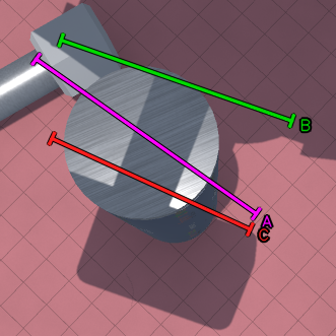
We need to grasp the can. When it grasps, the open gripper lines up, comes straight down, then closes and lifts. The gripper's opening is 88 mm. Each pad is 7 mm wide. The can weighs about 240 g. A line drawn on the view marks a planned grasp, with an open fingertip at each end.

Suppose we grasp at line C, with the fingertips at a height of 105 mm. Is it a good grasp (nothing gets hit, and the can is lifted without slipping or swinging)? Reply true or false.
true
